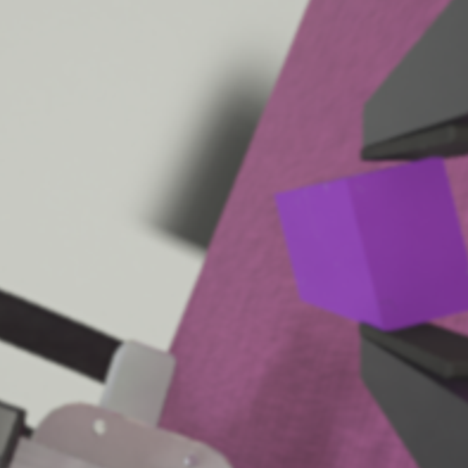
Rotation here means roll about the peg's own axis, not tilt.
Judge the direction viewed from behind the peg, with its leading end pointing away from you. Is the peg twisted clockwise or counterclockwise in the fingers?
Counterclockwise
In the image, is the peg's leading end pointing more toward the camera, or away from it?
Away
